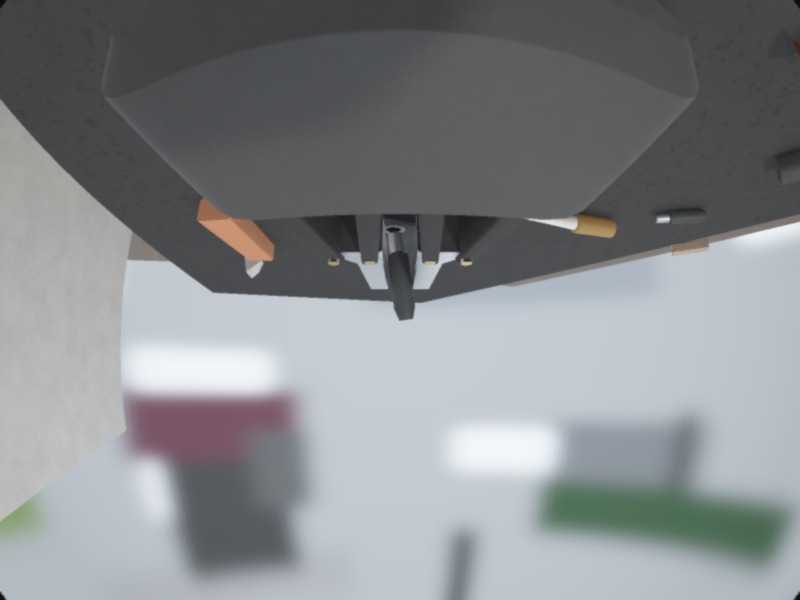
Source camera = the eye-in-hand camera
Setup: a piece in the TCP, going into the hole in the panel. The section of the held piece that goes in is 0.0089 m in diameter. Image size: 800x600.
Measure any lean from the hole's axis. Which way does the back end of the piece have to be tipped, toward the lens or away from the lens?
Toward the lens

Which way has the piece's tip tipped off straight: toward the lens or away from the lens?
Toward the lens, by 4°.

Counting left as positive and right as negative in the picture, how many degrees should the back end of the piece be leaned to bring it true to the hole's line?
8°
